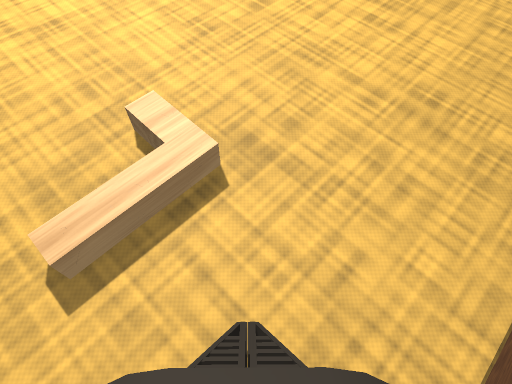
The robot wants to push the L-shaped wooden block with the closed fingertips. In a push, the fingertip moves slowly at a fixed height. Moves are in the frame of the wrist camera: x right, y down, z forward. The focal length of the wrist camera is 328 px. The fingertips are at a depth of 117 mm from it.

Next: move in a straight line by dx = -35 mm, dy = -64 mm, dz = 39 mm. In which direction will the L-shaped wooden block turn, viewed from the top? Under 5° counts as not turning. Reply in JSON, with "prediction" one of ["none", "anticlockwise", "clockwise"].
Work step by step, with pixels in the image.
The push goes from (247, 331) to (175, 160).
In the image, it goes mostly up.
The center of mass is at (145, 173).
The push's line passes right of the center of mass.
Pushing up, right of the center of mass, turns it counterclockwise.
Answer: {"prediction": "anticlockwise"}
